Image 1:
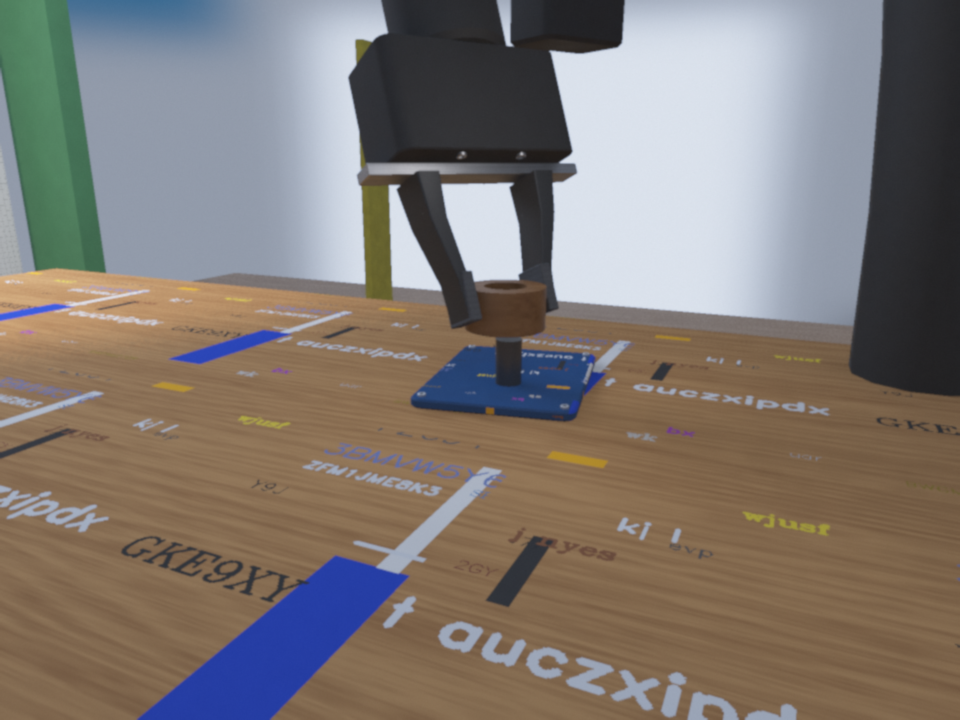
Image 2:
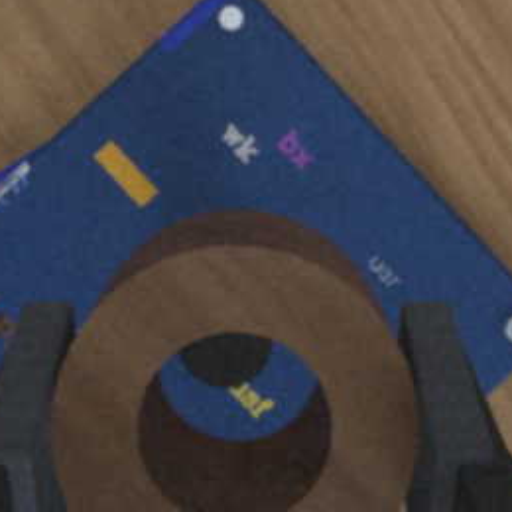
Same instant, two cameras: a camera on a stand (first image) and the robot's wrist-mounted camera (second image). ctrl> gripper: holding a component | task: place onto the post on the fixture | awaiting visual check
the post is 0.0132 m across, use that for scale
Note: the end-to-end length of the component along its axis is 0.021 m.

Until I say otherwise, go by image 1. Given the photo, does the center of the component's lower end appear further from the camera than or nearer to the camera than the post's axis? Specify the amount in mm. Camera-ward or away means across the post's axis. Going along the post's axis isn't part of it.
nearer, 0.6 mm
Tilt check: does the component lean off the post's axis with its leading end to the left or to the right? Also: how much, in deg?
0 degrees
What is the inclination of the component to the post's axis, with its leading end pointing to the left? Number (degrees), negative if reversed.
0
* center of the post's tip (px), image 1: (508, 338)
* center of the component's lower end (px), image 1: (504, 328)
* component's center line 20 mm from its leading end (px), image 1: (505, 287)
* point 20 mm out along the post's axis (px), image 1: (509, 298)
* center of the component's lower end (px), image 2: (238, 360)
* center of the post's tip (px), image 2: (224, 340)
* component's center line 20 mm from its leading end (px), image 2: (234, 426)
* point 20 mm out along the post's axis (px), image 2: (218, 398)
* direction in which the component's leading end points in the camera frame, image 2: [0.00, -0.01, 1.00]
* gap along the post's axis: 5.5 mm
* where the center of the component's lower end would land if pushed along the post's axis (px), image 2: (239, 345)
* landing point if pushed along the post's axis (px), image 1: (504, 338)
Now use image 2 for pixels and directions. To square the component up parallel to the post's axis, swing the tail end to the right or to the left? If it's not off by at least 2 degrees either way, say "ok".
ok
